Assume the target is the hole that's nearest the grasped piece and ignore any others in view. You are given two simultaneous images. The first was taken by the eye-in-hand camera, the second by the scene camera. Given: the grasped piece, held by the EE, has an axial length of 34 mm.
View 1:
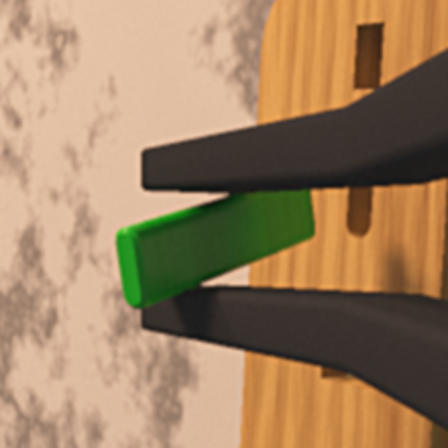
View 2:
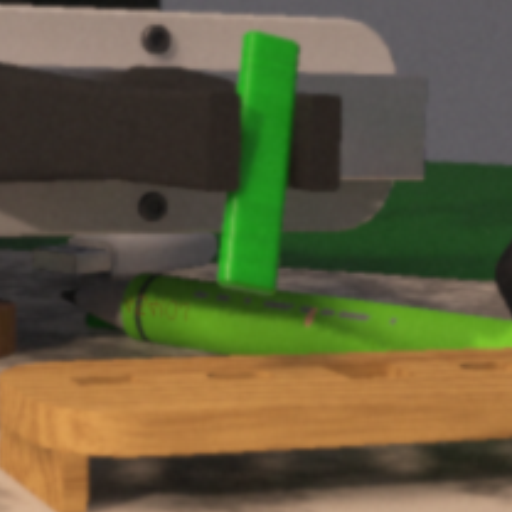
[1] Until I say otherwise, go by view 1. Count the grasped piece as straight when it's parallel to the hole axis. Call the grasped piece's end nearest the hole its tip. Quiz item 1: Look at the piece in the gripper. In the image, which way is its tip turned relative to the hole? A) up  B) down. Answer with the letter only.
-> A
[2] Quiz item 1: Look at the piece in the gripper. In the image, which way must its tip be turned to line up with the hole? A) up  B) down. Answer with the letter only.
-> B
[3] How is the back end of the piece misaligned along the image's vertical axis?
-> Tilted down
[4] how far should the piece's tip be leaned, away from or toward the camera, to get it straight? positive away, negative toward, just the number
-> -16°
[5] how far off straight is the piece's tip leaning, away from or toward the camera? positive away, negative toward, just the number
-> +16°
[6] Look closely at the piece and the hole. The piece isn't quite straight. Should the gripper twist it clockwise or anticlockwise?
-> clockwise
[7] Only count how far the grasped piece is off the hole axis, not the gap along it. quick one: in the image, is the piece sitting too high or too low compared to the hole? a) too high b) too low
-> b
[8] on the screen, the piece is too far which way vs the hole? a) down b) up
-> a
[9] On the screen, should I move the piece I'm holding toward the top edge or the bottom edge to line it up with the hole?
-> top
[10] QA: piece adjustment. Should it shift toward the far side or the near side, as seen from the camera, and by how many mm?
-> Far side, 1.2 mm
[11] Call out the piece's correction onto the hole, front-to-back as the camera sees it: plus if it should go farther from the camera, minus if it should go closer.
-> +1.2 mm
